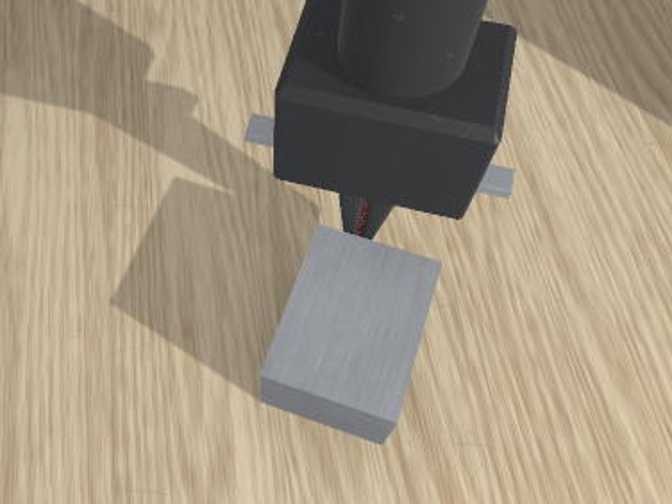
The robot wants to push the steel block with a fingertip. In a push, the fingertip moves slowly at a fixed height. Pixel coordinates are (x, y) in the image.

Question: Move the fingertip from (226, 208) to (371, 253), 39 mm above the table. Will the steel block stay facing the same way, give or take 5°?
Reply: No
